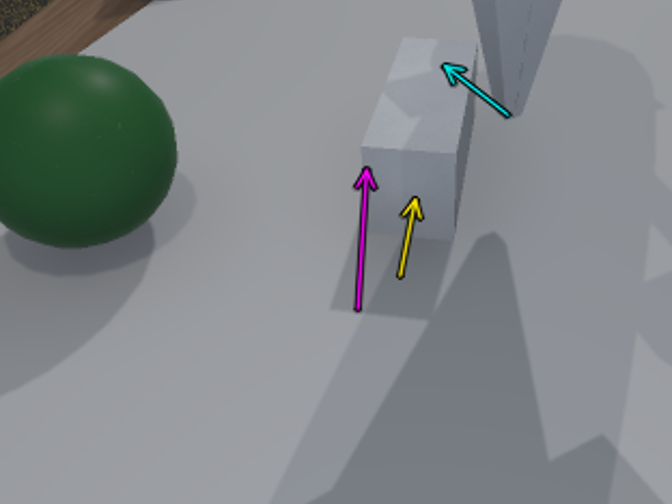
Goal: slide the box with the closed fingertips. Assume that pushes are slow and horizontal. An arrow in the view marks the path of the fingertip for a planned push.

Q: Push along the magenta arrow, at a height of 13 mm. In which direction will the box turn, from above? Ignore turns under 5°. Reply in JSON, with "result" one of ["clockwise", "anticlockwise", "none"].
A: {"result": "clockwise"}
